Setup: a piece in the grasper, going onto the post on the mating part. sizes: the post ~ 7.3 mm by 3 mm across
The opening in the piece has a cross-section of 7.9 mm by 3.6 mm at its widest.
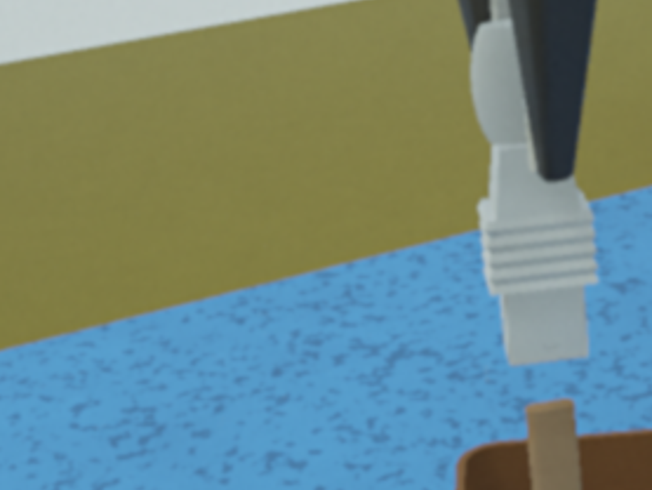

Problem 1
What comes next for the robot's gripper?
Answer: Twist the piece 6° counterclockwise, as seen from its top. Then guide it straight on.
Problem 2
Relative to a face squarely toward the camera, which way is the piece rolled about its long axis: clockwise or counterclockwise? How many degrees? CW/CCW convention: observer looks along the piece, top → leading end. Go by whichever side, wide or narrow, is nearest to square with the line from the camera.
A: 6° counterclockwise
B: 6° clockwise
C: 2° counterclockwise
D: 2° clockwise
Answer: A
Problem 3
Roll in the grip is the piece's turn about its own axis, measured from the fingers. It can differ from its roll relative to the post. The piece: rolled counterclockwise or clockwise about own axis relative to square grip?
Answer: clockwise
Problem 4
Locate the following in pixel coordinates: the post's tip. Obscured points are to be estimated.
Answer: (550, 405)
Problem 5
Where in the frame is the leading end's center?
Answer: (546, 352)
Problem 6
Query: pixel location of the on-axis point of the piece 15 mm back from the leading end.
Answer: (538, 254)
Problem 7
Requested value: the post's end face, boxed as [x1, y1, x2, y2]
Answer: [525, 398, 574, 412]
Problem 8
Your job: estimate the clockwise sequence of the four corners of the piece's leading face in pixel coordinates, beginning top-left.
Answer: (504, 347), (582, 337), (589, 357), (509, 367)
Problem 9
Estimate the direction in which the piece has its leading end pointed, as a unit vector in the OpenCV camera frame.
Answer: [0.08, 0.92, 0.38]
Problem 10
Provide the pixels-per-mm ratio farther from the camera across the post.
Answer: 3.1
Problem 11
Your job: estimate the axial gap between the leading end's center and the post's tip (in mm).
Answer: 8.3
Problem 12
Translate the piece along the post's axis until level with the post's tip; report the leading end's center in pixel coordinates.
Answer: (550, 404)
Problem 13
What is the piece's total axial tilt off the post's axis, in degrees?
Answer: 0
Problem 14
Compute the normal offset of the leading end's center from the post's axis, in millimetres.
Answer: 0.2
